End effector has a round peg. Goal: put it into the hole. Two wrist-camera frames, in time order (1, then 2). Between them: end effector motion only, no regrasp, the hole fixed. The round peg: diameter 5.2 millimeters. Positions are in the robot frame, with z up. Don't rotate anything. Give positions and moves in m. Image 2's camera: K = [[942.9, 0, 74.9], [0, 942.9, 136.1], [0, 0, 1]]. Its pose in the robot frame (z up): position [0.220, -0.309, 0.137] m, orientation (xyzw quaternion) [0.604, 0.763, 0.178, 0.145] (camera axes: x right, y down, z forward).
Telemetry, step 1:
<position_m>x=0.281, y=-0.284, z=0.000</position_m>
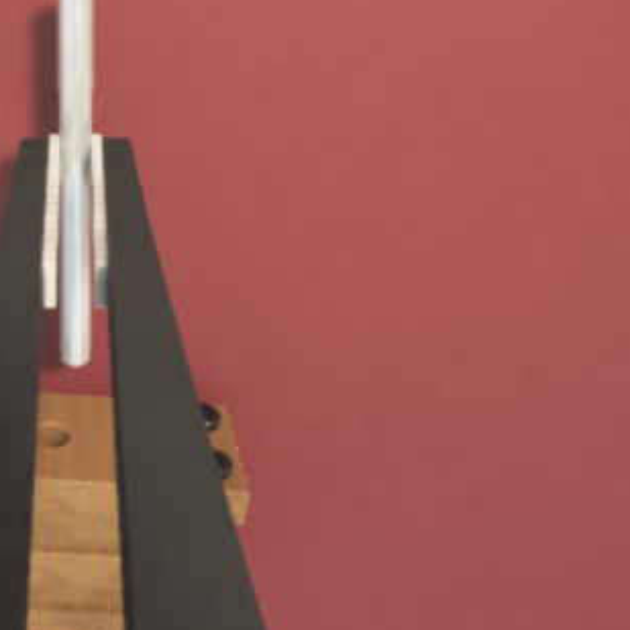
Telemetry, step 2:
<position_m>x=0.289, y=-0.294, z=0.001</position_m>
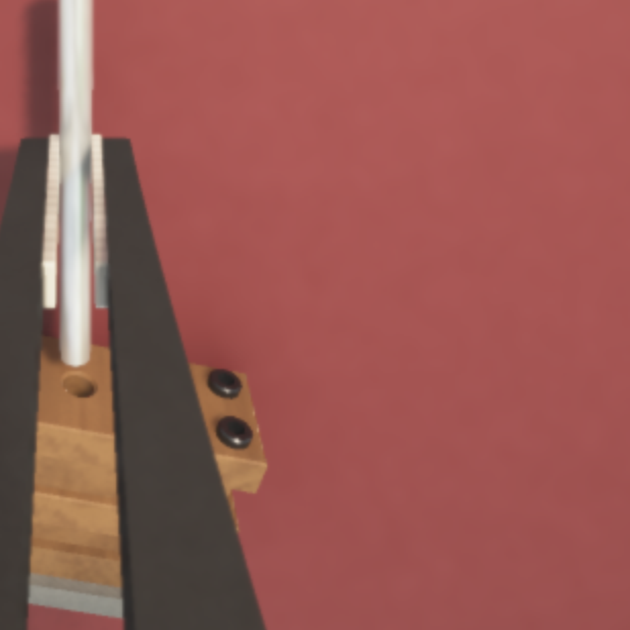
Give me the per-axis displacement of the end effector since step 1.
x=0.008, y=-0.010, z=0.001
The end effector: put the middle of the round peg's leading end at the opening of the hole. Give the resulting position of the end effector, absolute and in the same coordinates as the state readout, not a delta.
x=0.295, y=-0.292, z=0.001
